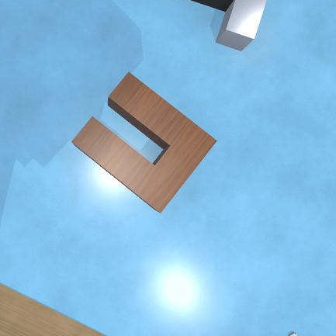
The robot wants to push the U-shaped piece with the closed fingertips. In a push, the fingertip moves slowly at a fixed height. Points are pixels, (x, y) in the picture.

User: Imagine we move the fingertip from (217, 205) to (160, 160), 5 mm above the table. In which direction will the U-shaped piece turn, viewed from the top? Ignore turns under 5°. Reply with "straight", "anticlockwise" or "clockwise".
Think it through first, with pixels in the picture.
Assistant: In the picture, it goes mostly left.
The center of mass is at (145, 145).
The push's line passes through the center of mass.
Pushing left, through the center of mass, slides it with almost no turn.
Answer: straight
